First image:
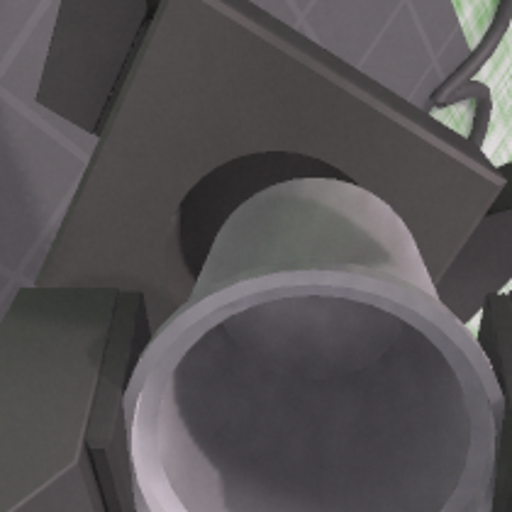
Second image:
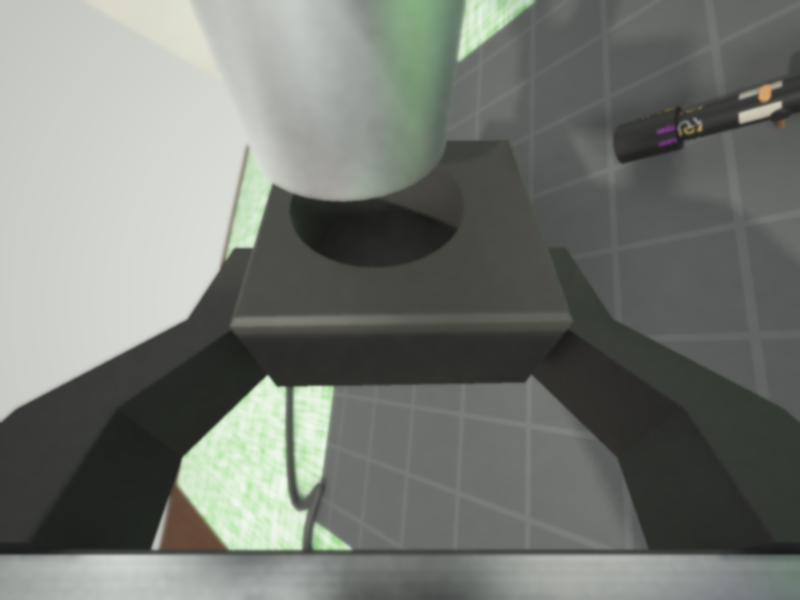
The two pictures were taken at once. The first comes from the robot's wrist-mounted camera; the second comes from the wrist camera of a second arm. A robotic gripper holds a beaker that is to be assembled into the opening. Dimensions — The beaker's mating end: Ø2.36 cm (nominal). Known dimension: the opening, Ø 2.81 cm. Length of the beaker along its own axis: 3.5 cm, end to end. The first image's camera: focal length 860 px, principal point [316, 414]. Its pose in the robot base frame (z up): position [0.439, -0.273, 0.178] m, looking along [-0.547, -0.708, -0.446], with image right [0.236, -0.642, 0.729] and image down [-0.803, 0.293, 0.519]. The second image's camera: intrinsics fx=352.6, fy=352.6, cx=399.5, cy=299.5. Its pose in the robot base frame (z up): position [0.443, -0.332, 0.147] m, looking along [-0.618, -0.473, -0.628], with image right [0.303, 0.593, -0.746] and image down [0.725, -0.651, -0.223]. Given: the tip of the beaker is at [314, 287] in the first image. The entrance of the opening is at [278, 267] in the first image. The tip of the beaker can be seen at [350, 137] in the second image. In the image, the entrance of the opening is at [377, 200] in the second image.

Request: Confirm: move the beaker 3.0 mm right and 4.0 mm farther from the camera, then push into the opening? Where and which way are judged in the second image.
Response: Yes. It's already straight, so go ahead.
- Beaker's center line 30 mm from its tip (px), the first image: [313, 420]
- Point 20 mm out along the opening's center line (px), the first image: [271, 331]
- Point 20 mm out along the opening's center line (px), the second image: [369, 62]
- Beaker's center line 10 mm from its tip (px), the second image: [338, 43]
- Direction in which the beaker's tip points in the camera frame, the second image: [0.00, 0.57, 0.82]
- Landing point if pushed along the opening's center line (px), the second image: [360, 219]
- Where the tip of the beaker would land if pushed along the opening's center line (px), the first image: [314, 249]
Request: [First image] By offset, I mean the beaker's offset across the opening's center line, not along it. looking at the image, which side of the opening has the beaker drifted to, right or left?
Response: right
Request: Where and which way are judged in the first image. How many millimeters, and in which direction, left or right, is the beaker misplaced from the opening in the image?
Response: 4.3 mm, right
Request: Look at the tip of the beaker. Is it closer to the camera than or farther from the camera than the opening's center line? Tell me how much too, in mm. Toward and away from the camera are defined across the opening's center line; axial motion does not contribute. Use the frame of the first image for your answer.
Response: Closer, 2.7 mm
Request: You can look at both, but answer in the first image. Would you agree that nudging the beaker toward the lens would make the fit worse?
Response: Yes
